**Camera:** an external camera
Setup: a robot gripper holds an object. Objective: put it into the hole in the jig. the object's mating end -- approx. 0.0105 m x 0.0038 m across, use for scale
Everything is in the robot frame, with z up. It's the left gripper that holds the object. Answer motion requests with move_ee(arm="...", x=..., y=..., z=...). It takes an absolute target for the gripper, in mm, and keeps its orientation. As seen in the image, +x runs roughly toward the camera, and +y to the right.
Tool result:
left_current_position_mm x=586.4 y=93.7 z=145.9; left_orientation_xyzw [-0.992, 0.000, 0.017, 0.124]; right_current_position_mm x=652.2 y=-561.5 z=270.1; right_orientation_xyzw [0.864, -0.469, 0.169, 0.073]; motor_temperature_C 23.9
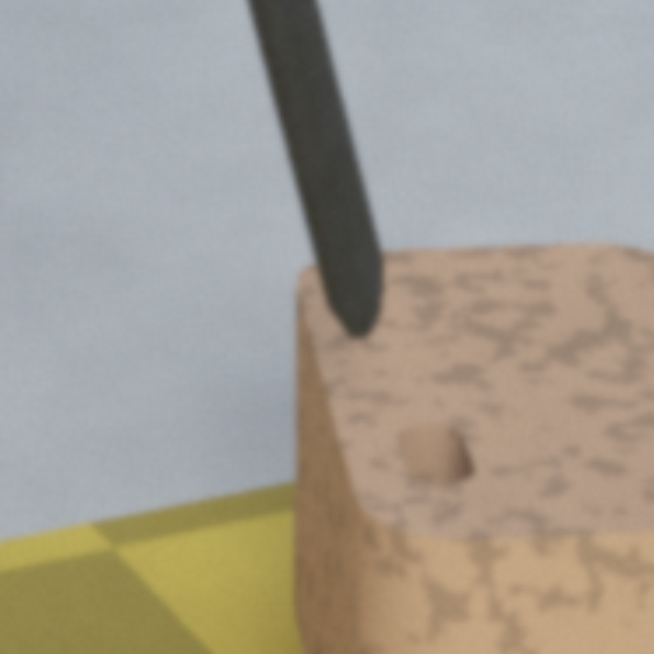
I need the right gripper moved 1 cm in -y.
move_ee(arm="right", x=652.2, y=-571.5, z=270.1)

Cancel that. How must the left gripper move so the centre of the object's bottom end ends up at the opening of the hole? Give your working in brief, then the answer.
Now at x=586.4 y=93.7 z=145.9
Move by x=-5.5 y=7.4 z=-15.7
x: 586.4 - 5.5 = 580.9
y: 93.7 + 7.4 = 101.1
z: 145.9 - 15.7 = 130.2
Final answer: move_ee(arm="left", x=580.9, y=101.1, z=130.2)
